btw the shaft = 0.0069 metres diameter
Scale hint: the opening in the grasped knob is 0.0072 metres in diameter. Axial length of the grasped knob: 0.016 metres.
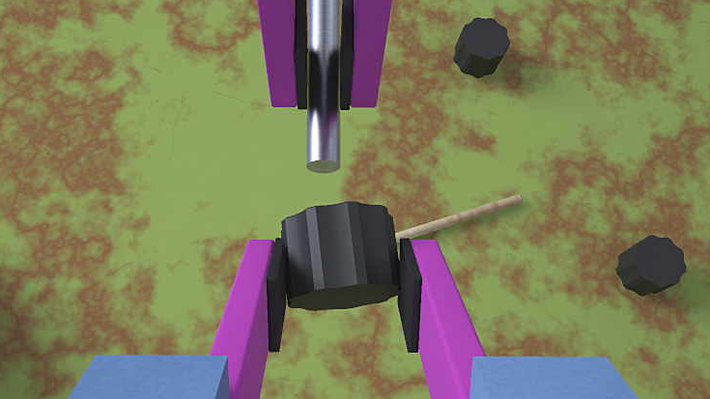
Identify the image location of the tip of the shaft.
(323, 166)
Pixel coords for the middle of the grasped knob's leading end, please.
(335, 221)
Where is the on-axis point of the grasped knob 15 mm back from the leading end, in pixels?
(344, 293)
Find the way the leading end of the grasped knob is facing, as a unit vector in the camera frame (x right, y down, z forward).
[-0.11, -0.96, 0.27]
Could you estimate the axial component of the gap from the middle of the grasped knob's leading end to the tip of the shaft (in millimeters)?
10 mm
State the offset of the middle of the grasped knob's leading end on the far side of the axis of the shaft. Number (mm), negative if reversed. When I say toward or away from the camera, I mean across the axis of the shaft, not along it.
+3
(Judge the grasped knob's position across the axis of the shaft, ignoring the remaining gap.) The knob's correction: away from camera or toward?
Toward the camera.
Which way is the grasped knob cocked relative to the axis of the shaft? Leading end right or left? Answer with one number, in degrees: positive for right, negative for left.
-6
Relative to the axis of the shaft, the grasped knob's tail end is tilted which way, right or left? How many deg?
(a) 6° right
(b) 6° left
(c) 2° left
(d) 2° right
a
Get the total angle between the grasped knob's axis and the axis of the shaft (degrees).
6°
